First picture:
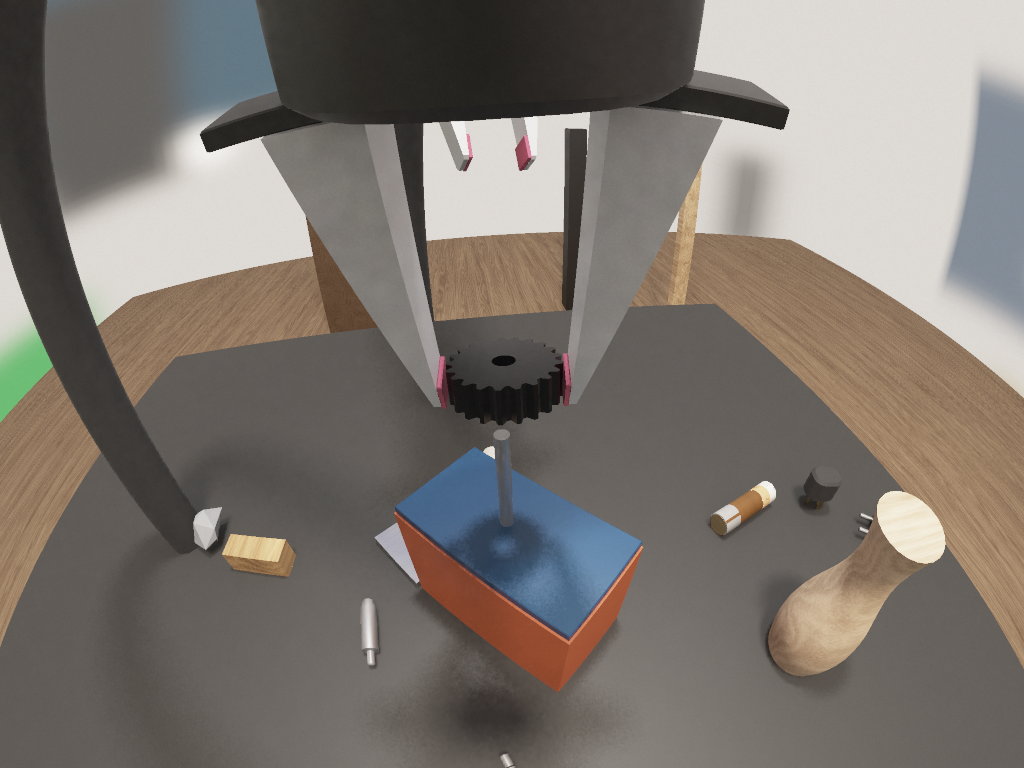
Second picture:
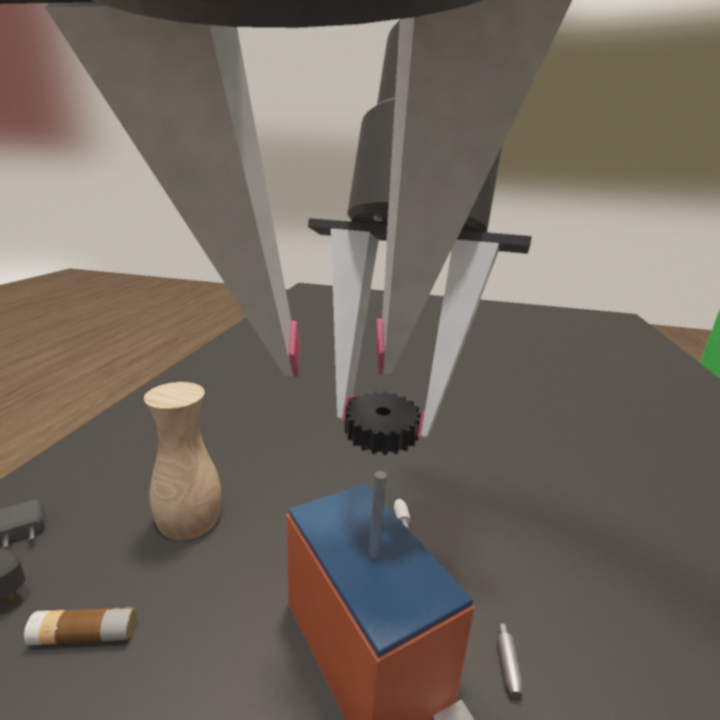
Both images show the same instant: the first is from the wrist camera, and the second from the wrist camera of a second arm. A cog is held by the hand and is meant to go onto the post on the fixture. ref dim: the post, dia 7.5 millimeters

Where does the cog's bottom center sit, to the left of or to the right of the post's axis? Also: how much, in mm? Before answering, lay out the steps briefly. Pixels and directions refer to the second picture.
Bottom at (381, 431), post at (380, 474)
Gap along the axis ≈ 26.8 mm
Pushed straight on, it lands at (378, 468)
Its miss has a component of 2.3 px to the left
Scale that way ≈ 1.63 px/mm
Offset = 2.3 / 1.63 = 1.4 mm
=> 1.4 mm left
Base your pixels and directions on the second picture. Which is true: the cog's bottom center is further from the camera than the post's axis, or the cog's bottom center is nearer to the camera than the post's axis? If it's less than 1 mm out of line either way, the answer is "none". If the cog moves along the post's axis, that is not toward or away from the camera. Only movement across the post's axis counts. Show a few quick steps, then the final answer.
The second picture: bottom at (381, 431), post at (380, 474)
The first picture: bottom at (505, 392), post at (501, 434)
Let g be the gap along the axis, d the offset away from the second picture's camera, and s the offset to the right in the second picture
s ≈ -1.4 mm
In the second picture it looks 25.2 mm out along the axis: 0.81 g + 0.59 d = 25.2
In the first picture it looks 16.4 mm out along the axis: 0.75 g - 0.64 d - 0.12 s = 16.4
Solving: g = 26.8 mm, d = 6.0 mm
=> Further
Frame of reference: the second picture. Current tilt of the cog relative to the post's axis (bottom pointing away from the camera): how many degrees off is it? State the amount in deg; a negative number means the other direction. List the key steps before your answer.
Bottom at (381, 431)
10 mm back along its center line: (382, 417)
If it were straight, that would be at (382, 416)
The difference has a component of 0.7 px nearer to the camera
At about 0.84 px/mm, that's 0.7 / 0.84 = 0.8 mm
Its back end leans asin(0.8 / 10) = 5° that way, so its bottom points further from the camera
=> +5
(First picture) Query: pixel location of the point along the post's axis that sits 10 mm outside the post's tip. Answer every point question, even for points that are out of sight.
(500, 417)
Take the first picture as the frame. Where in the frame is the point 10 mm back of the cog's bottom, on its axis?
(504, 370)
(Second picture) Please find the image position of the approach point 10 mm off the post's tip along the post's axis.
(381, 460)
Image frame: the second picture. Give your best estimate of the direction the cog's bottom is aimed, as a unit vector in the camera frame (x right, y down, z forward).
[-0.03, 0.89, 0.45]
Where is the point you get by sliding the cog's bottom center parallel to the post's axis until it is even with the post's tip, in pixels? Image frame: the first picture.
(508, 443)
